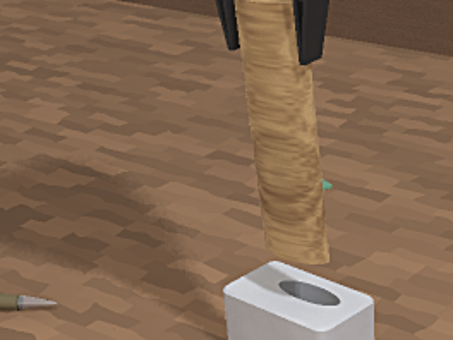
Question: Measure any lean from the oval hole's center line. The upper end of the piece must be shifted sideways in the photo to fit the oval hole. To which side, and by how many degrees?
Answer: Right, 2.4°

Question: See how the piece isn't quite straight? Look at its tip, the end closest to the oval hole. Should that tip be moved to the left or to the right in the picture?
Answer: Left

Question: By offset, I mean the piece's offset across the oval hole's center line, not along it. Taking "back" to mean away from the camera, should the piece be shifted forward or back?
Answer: back

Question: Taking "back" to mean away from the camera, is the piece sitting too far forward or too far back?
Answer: too far forward

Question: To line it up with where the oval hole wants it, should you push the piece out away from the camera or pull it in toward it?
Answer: Push out

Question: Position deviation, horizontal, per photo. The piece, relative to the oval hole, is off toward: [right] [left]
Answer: Left

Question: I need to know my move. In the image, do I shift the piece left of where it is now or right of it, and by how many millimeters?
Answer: Right of it, 4 mm

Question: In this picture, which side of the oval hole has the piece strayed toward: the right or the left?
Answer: It has strayed toward the left.
